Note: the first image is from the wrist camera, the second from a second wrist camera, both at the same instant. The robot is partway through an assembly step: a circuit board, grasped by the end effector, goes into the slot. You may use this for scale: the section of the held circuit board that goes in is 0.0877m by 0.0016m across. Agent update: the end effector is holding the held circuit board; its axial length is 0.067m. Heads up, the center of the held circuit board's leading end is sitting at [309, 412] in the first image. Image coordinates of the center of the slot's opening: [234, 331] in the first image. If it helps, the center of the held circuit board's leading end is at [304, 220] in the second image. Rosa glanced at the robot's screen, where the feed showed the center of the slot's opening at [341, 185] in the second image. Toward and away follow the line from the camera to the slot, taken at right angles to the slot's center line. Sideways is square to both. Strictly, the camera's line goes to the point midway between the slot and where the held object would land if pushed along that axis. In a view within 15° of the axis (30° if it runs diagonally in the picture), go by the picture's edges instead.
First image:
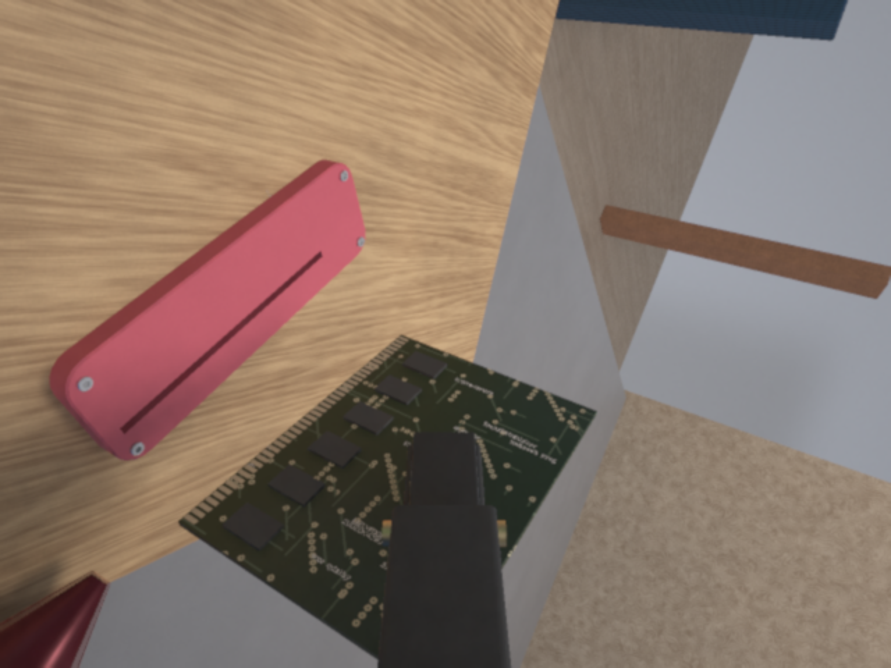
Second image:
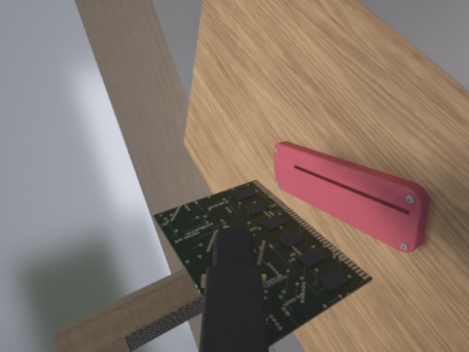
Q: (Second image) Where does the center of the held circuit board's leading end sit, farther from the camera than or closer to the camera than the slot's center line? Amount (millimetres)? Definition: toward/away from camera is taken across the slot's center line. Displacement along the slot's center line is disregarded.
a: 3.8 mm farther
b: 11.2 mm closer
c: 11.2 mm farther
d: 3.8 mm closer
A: b
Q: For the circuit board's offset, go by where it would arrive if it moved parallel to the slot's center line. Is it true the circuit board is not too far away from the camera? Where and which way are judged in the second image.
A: Yes
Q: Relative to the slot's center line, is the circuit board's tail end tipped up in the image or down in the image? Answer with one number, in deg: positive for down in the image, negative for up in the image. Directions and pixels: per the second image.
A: -1
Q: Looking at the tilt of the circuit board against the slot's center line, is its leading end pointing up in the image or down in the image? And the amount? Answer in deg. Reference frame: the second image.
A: 1° down
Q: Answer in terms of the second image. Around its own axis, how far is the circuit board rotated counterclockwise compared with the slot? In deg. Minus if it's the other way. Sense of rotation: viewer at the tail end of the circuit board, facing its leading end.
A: -12
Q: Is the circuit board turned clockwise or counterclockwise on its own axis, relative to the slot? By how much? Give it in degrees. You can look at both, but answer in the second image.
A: 12° clockwise
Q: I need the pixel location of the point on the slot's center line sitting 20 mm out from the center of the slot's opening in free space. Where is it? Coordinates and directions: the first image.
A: [279, 350]
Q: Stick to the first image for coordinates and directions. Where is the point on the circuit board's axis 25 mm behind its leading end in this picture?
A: [382, 448]
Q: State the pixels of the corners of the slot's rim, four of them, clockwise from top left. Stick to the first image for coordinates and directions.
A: [122, 425], [319, 251], [320, 258], [127, 431]
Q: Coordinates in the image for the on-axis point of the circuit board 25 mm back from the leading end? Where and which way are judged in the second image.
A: [266, 238]
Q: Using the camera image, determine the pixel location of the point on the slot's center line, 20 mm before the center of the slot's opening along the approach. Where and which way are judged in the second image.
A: [318, 196]
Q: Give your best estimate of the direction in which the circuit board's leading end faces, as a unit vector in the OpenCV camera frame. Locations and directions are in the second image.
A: [0.85, -0.28, 0.45]
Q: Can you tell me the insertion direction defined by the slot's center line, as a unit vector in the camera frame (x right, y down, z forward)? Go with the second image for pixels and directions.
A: [0.85, -0.30, 0.44]
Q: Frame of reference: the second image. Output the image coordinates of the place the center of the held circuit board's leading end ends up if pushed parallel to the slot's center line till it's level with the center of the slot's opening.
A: [360, 193]
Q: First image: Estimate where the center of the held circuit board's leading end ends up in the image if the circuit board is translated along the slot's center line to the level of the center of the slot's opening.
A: [201, 360]
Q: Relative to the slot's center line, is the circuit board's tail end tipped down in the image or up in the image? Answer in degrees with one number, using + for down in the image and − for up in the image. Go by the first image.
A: 1
